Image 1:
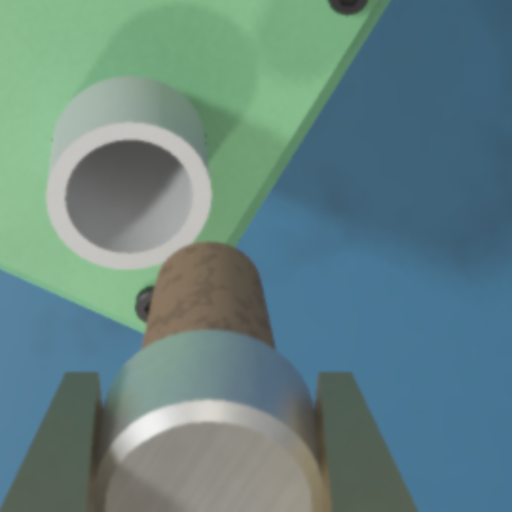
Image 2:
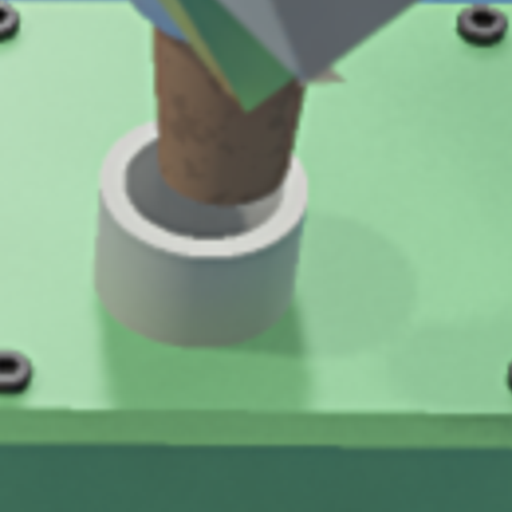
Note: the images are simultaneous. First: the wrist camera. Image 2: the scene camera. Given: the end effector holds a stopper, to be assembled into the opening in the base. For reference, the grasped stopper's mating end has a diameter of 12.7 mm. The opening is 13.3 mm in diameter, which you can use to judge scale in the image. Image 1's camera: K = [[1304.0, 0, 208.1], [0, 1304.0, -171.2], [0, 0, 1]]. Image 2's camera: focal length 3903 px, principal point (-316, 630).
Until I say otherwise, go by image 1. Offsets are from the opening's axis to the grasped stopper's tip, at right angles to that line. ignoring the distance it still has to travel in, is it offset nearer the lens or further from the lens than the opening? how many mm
further from the lens, 4.2 mm
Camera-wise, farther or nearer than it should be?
Farther
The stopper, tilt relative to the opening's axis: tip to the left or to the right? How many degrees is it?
3° right
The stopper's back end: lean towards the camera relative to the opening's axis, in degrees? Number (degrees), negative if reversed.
0
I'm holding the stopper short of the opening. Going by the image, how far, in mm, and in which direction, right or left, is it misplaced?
7.5 mm, right
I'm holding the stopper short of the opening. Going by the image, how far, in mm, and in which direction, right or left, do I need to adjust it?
7.5 mm, left
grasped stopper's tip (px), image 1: (208, 288)
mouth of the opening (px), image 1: (129, 197)
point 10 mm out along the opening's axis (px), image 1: (128, 252)
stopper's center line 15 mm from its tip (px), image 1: (208, 393)
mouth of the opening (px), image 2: (204, 183)
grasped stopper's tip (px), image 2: (224, 163)
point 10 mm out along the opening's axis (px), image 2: (214, 92)
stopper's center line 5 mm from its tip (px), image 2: (227, 113)
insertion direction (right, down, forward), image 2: [0.02, 0.65, 0.76]
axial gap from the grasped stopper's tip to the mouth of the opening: 10.4 mm
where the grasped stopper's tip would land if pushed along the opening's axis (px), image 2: (213, 257)
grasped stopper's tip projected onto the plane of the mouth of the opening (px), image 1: (203, 228)
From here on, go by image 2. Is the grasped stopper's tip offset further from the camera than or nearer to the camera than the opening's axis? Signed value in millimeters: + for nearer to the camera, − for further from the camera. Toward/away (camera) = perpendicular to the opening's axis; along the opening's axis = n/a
8.5
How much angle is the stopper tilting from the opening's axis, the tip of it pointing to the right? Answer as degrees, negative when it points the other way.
2
